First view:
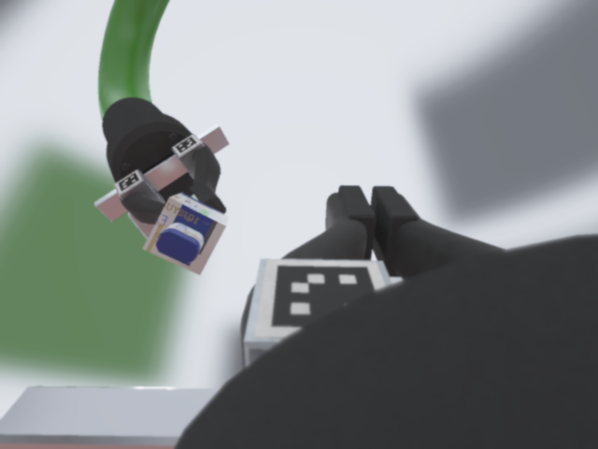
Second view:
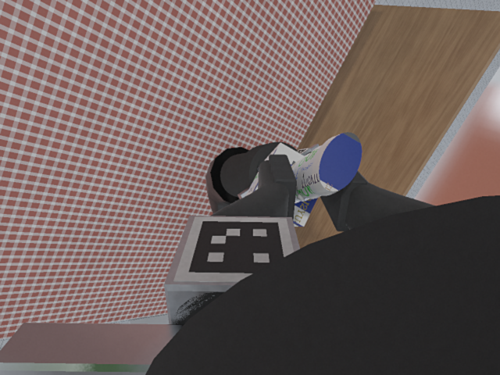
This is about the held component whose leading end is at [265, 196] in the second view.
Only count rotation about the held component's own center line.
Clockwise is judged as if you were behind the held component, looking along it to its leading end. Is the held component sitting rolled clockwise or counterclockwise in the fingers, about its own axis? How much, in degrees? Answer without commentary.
Clockwise, 27°
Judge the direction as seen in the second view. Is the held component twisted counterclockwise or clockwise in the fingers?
Clockwise
